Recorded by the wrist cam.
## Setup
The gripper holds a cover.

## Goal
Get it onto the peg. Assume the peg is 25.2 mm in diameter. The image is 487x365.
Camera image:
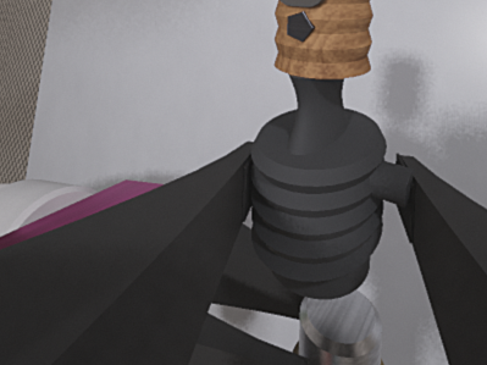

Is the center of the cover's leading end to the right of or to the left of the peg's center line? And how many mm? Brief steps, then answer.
Leading end at (317, 253), peg at (340, 310)
Gap along the axis ≈ 17.9 mm
Pushed straight on, it lands at (315, 308)
Its miss has a component of 24.8 px left
Scale that way ≈ 3.26 px/mm
Offset = 24.8 / 3.26 = 7.6 mm
Final answer: 7.6 mm left

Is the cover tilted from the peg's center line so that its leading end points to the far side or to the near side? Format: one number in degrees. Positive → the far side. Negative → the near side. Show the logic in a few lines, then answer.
If it were straight, the cover would be seen about 54° from end-on
It's seen about 49° from end-on
Its rear end leans 54 - 49 = 5° to the near side, so its leading end points to the far side
Final answer: 5

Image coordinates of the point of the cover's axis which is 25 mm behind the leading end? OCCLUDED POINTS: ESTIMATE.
(319, 178)

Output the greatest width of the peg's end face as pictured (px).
72

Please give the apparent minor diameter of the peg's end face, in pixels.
56
